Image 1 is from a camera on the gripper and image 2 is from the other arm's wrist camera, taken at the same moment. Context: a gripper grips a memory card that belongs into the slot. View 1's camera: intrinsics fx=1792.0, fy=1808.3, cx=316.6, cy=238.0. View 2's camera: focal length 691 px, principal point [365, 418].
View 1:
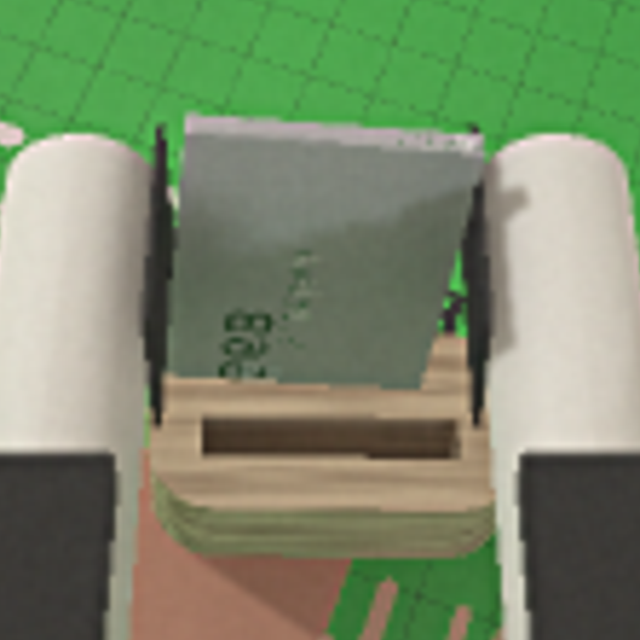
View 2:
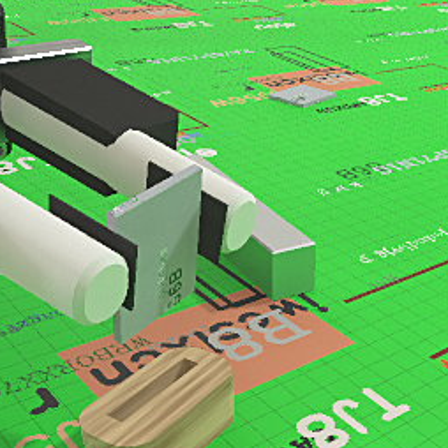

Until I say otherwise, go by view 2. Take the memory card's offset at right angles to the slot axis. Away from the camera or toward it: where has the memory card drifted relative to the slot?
Away from it

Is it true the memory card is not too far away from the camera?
No

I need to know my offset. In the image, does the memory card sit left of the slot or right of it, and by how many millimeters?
Right of it, 2.5 mm

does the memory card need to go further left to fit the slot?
yes

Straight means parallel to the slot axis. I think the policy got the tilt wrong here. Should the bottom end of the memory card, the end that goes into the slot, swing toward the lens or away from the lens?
toward

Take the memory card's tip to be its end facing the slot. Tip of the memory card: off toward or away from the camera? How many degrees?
Away, 12°

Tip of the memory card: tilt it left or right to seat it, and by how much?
Right by 6°

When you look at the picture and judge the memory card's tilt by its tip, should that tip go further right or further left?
The tip should go further right.

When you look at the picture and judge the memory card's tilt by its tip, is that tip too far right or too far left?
The tip is too far left.
